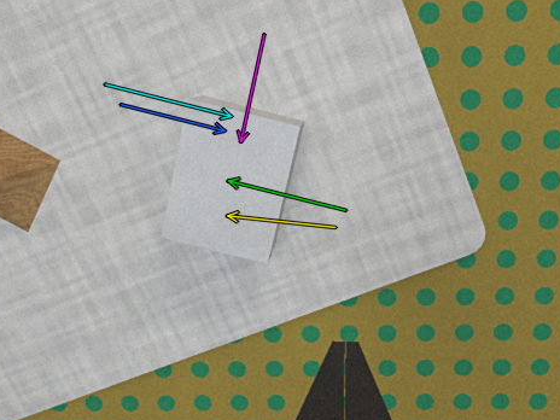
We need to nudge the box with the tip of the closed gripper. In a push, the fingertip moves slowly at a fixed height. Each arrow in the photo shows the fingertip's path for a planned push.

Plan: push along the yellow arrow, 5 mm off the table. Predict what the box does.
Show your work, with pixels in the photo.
The push goes from (335, 227) to (227, 215).
In the photo, it goes mostly left.
The center of mass is at (234, 177). Projected to the push's height, it's at (238, 174).
The push's line passes below the center of mass.
Pushing left, below the center of mass, turns it clockwise.
Answer: It slides, and turns clockwise by about 35° (seen from above).
